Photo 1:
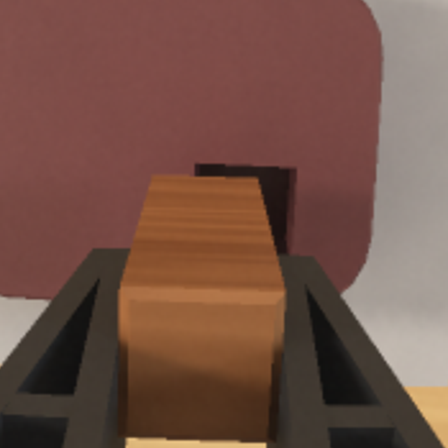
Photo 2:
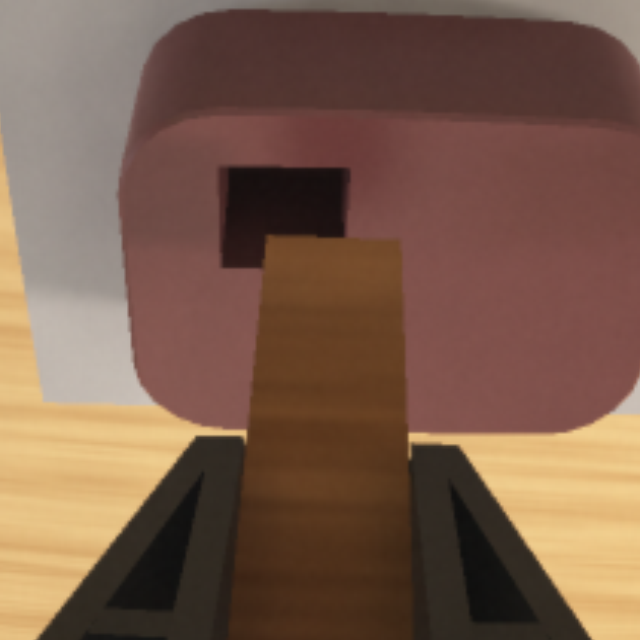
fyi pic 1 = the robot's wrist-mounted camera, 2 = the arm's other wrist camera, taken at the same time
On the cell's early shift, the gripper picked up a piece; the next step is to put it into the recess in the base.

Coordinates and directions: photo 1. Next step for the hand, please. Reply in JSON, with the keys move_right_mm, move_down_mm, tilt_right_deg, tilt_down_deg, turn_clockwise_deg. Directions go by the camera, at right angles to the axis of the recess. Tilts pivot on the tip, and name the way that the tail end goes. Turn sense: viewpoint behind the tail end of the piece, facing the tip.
{"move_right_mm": 5.6, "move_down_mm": 0.6, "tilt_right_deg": -2, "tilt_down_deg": -1, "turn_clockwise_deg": 0}

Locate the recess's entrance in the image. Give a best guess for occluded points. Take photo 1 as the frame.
(243, 215)

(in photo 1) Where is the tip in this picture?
(203, 226)

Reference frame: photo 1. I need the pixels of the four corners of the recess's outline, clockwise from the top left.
(195, 163), (297, 167), (291, 267), (191, 262)

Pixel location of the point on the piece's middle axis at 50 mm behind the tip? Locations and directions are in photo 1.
(200, 349)

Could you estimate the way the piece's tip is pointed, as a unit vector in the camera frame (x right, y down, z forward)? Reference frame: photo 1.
[0.02, -0.18, 0.98]

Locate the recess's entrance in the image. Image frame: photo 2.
(283, 219)

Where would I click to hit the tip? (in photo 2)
(332, 284)

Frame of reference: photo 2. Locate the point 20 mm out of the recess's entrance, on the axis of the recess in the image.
(279, 335)

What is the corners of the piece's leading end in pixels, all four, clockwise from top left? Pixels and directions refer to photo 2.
(275, 237), (391, 241), (385, 329), (275, 325)

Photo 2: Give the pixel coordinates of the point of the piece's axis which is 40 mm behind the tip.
(322, 573)

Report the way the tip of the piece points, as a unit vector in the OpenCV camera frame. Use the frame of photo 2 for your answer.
[0.03, -0.66, 0.75]

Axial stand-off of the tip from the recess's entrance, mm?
11.1 mm

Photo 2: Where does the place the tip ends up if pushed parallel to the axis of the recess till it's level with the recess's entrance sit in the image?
(331, 223)

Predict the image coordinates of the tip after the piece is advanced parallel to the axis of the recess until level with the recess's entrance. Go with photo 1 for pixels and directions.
(206, 210)
